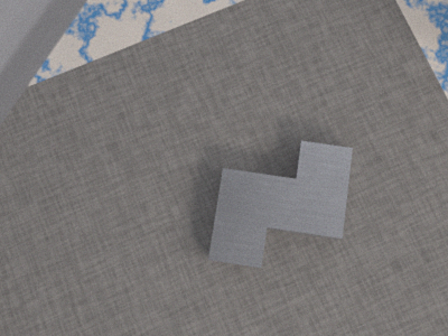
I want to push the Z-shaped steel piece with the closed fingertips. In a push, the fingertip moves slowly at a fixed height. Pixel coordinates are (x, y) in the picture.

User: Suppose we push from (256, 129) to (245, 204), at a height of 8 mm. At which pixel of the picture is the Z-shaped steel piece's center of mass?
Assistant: (280, 204)

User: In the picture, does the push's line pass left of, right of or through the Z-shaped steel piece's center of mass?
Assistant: Left of it

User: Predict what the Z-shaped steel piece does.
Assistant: It slides, and turns counterclockwise by about 25° (seen from above).
